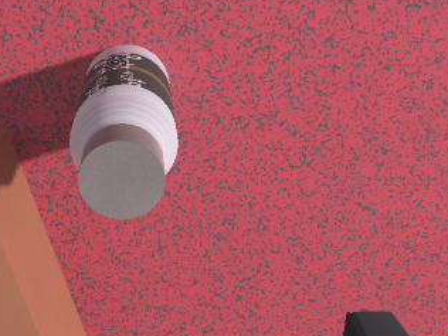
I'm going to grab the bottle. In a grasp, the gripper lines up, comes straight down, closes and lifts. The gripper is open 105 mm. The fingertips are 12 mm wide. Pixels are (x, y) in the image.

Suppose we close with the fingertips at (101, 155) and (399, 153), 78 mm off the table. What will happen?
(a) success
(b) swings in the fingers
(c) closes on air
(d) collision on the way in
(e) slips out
d
